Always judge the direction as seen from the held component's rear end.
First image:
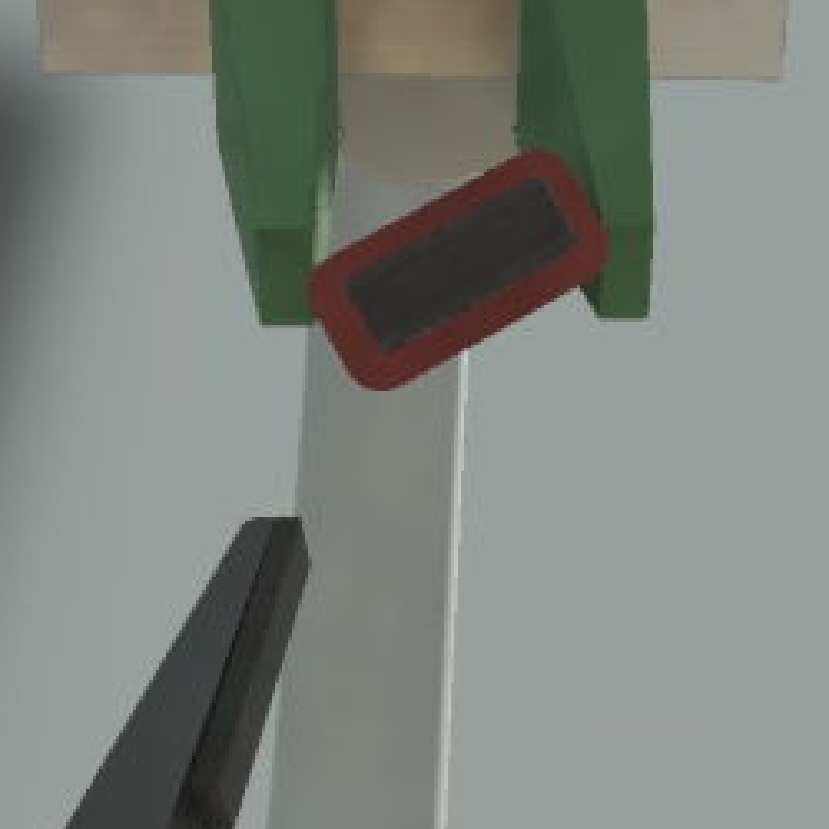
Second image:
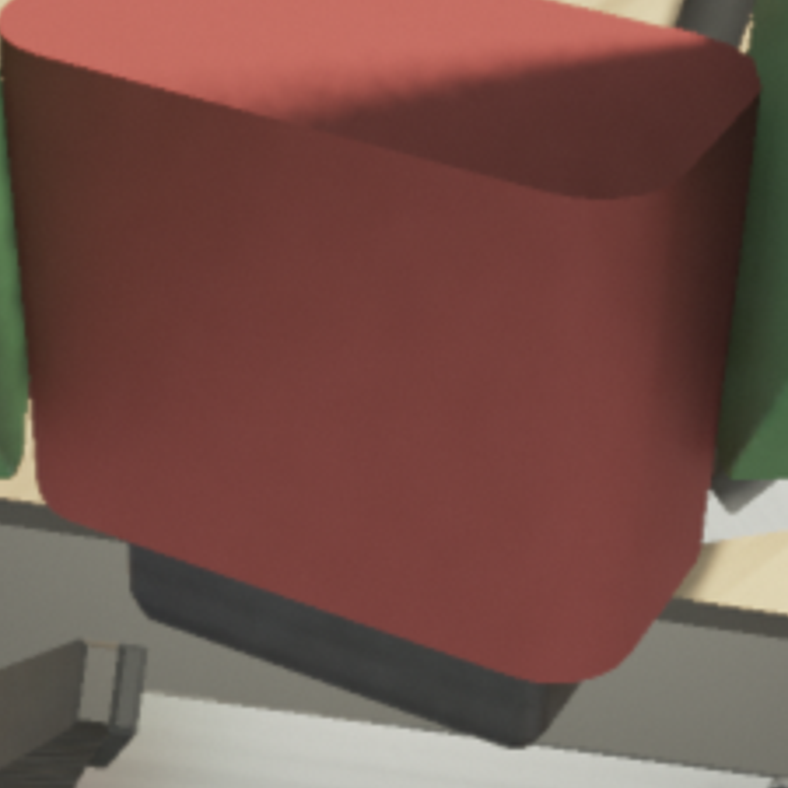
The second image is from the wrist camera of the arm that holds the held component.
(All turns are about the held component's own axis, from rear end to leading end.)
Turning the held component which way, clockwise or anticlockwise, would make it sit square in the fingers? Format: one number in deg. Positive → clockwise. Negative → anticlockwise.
-28
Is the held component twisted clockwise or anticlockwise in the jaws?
clockwise
